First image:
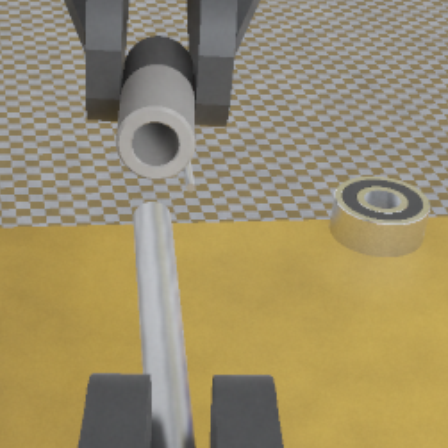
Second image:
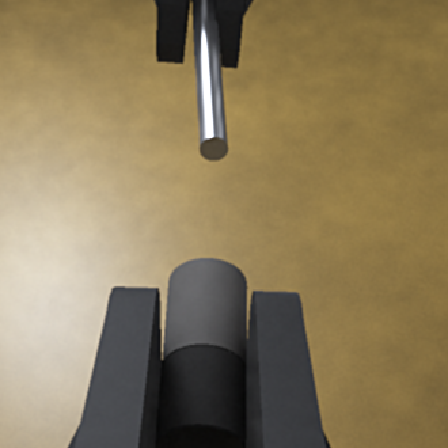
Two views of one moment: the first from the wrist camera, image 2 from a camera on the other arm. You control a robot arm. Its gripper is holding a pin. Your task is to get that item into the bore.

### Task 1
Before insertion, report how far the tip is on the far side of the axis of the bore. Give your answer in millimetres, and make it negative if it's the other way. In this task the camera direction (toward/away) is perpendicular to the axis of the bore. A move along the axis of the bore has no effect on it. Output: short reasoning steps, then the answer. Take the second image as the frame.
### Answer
The second image: tip at (213, 149), bore at (208, 282)
The first image: tip at (152, 218), bore at (155, 145)
Let g be the gap along the axis, d the offset away from the second image's camera, and s the offset to the right in the second image
s ≈ -0.1 mm
In the second image it looks 18.3 mm out along the axis: 0.74 g - 0.67 d = 18.3
In the first image it looks 7.5 mm out along the axis: 0.42 g + 0.91 d + 0.02 s = 7.5
Solving: g = 22.7 mm, d = -2.2 mm
=> -2.2
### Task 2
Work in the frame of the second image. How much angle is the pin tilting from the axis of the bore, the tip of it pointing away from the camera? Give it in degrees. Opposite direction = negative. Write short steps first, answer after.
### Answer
Tip at (213, 149)
30 mm back along its center line: (206, 36)
If it were straight, that would be at (219, 26)
The difference has a component of 9.9 px away from the camera
At about 5.6 px/mm, that's 9.9 / 5.6 = 1.8 mm
Its back end leans asin(1.8 / 30) = 3° that way, so its tip points toward the camera
=> -3
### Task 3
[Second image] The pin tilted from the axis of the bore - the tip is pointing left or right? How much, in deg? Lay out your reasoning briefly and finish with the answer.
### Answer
Tip at (213, 149)
30 mm back along its center line: (206, 36)
If it were straight, that would be at (219, 26)
The difference has a component of 13.2 px left
At about 6.3 px/mm, that's 13.2 / 6.3 = 2.1 mm
Its back end leans asin(2.1 / 30) = 4° that way, so its tip points right
=> right, 4°
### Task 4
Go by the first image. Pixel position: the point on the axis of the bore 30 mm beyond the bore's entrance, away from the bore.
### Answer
(149, 271)
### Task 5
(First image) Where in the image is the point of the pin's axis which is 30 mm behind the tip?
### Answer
(167, 402)
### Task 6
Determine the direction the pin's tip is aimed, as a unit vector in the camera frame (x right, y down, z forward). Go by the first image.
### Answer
[-0.09, -0.66, 0.75]
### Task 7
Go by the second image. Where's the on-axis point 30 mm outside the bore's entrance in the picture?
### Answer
(215, 128)
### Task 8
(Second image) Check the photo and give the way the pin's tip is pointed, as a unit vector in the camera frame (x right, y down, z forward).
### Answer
[0.05, 0.73, -0.68]
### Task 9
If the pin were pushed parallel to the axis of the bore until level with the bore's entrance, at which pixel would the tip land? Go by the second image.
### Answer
(208, 270)
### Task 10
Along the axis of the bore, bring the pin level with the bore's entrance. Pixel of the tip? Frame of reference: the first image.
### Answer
(156, 128)
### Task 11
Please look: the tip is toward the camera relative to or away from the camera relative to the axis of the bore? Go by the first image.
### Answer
toward
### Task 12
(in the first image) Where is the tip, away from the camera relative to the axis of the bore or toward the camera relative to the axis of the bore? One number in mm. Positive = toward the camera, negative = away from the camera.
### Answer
2.2
